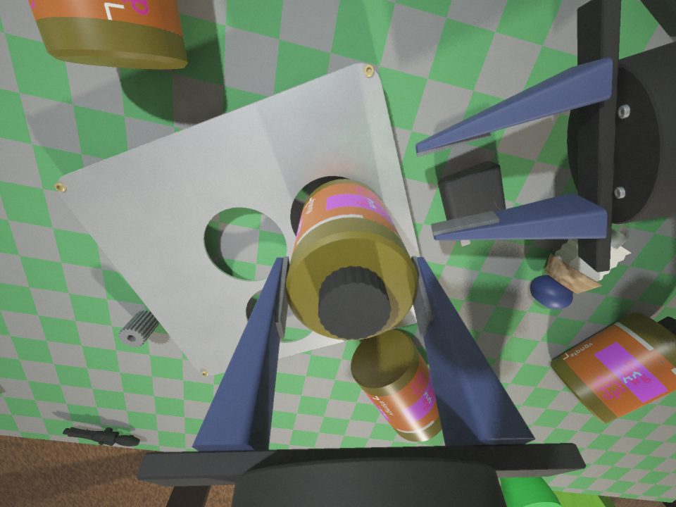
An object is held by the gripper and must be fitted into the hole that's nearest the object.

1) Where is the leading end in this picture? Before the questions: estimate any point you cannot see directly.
[343, 220]
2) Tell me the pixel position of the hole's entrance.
[333, 219]
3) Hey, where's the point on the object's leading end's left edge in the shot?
[304, 222]
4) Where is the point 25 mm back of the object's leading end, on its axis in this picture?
[345, 235]
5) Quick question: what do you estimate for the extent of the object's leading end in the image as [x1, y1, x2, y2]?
[304, 181, 382, 254]
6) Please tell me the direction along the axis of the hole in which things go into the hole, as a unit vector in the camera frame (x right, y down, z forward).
[-0.02, -0.46, 0.89]
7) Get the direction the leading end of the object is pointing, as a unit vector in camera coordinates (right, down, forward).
[-0.03, -0.48, 0.88]
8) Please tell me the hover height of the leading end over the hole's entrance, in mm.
0.8
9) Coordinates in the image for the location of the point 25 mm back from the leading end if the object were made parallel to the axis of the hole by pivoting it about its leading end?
[345, 235]
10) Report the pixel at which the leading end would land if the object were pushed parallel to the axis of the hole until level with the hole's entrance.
[343, 219]
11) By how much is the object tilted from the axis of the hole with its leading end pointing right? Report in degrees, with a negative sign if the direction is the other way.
-1
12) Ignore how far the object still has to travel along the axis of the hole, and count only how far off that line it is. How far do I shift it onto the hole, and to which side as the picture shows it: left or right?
7.1 mm to the left
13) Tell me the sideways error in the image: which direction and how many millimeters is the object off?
Right, 7.1 mm
